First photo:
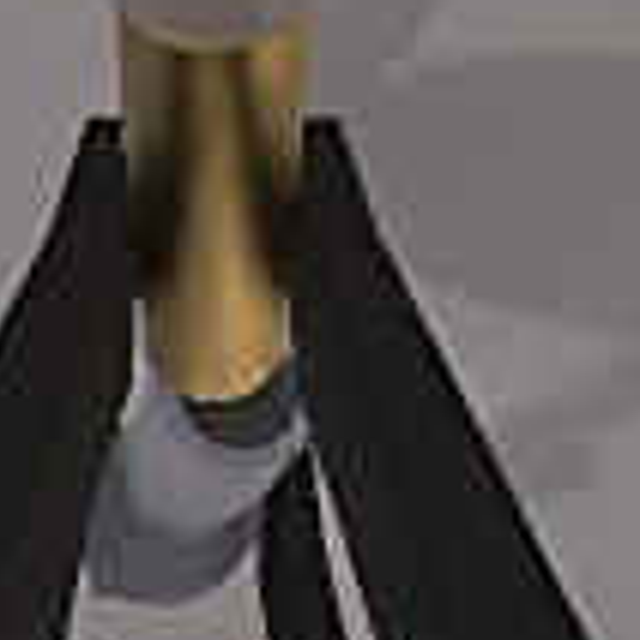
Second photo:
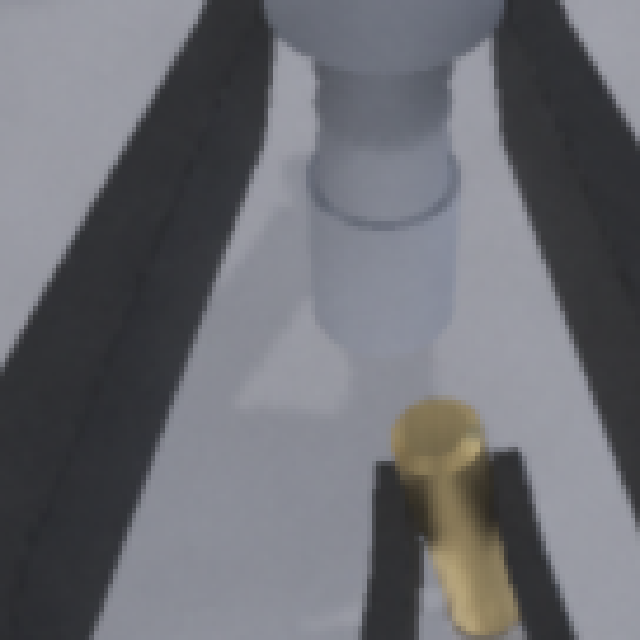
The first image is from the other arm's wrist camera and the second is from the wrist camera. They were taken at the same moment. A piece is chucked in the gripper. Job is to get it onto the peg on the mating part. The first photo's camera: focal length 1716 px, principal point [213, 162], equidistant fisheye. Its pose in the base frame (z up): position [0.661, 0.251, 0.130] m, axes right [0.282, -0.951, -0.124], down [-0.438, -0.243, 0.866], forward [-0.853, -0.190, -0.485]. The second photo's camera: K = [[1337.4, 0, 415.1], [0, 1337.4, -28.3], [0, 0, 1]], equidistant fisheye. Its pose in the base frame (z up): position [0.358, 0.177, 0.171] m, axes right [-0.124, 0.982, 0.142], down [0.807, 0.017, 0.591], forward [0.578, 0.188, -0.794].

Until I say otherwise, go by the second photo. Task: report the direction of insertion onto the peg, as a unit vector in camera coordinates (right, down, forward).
[0.16, 0.77, 0.62]
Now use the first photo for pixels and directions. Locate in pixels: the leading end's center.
[239, 390]
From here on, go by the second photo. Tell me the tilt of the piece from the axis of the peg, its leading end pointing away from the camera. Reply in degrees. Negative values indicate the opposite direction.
-1.7
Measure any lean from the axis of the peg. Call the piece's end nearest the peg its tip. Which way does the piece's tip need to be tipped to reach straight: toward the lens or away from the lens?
Away from the lens, by 1.7°.
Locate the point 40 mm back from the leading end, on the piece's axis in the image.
[383, 63]
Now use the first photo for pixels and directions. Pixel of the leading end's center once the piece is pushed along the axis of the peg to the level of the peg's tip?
[243, 297]
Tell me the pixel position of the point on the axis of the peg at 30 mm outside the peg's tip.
[213, 451]
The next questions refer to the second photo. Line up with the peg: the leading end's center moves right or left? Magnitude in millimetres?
right, 1.7 mm
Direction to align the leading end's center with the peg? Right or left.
right
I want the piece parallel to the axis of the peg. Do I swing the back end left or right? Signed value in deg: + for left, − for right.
+10.8
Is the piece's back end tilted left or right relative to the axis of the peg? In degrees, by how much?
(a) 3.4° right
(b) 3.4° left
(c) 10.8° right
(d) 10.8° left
c
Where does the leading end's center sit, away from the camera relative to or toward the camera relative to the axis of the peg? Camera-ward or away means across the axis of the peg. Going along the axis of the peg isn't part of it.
away
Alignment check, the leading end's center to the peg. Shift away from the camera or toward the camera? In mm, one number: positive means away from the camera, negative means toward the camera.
-5.5
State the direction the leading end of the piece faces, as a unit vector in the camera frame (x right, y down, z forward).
[-0.02, 0.82, 0.57]
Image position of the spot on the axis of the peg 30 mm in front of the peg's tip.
[398, 304]
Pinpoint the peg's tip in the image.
[434, 428]
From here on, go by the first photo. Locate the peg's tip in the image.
[213, 344]
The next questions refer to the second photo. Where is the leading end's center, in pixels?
[383, 303]
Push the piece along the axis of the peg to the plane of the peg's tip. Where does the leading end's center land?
[413, 401]
